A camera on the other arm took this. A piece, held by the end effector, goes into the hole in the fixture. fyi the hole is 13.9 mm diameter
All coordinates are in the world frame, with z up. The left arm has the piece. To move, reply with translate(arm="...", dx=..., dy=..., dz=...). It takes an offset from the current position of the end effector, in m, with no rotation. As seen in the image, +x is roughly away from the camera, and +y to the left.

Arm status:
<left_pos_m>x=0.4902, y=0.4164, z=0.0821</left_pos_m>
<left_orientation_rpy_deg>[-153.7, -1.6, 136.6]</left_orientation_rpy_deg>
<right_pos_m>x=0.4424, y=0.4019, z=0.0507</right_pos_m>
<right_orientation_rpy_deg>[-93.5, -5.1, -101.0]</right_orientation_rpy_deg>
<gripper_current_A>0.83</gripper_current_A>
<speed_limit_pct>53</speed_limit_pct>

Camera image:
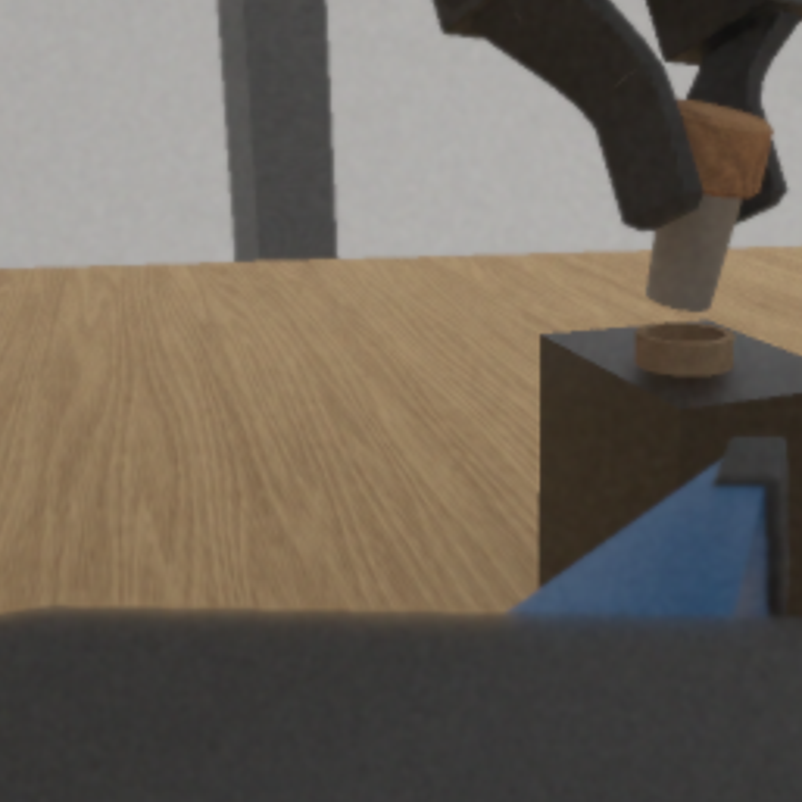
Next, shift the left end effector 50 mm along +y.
translate(arm="left", dx=0.0000, dy=0.0500, dz=0.0000)
